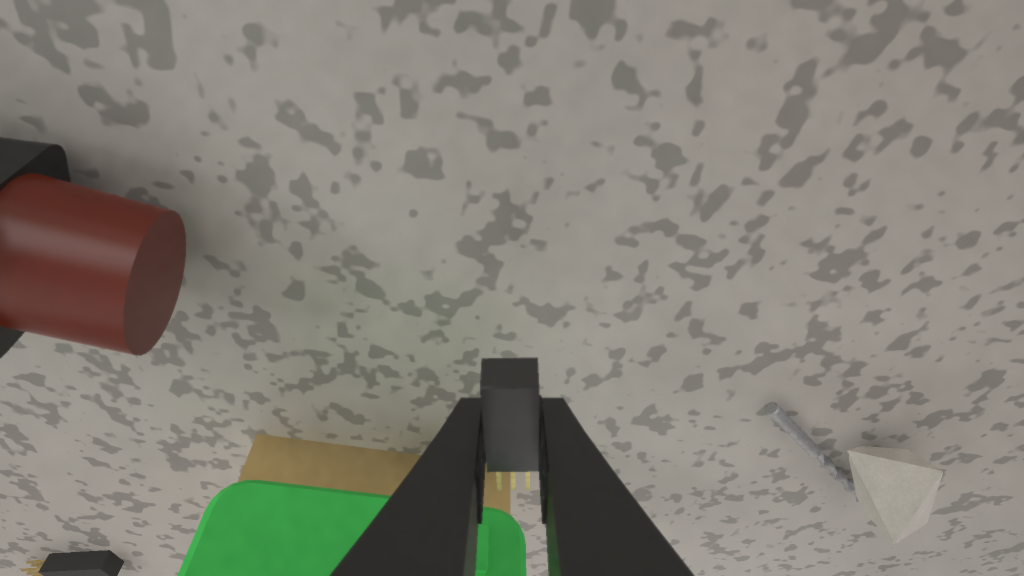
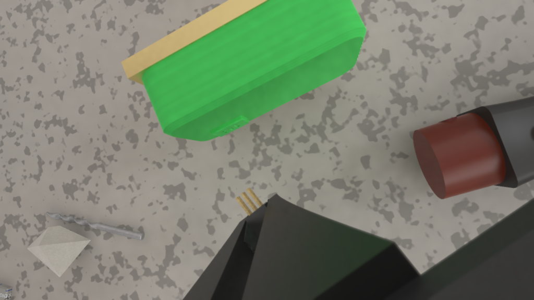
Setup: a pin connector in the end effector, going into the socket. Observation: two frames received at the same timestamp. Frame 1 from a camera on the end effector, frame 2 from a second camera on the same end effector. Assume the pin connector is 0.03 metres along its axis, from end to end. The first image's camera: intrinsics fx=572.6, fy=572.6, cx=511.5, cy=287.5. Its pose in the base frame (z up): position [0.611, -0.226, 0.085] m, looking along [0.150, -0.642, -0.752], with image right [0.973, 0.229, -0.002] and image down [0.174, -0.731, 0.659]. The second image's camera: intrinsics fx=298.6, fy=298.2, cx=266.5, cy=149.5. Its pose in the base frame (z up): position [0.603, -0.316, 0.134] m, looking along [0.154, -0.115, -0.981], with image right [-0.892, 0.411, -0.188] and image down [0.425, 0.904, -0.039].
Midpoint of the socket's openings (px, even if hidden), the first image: x=458, y=543
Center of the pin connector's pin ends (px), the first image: x=513, y=481
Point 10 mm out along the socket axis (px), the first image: x=467, y=520
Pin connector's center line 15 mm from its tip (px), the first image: x=511, y=431
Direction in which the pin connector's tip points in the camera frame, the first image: [0.02, 0.77, 0.64]
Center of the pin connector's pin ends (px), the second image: x=242, y=192
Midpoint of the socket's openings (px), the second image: x=231, y=128
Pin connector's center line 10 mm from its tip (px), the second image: x=260, y=215
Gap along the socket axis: 22.3 mm
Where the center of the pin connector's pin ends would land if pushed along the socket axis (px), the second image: x=218, y=136
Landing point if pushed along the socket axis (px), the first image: x=488, y=537
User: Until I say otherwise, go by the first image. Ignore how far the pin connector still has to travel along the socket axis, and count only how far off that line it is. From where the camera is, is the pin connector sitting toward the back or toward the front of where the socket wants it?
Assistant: back
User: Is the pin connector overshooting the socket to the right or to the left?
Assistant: right
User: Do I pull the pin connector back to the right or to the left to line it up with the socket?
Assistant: left
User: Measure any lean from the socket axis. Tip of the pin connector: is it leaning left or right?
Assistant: Right.
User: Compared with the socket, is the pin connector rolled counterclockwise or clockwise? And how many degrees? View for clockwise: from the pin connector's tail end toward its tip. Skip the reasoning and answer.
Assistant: 0.0 degrees
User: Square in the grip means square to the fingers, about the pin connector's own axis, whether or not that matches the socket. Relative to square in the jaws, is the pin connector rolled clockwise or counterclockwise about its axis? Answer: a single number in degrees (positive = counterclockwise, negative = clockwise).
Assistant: 0.0
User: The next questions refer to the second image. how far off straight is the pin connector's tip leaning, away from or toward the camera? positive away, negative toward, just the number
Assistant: +2.6°
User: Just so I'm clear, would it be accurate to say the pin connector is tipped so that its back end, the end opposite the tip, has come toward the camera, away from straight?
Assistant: Yes
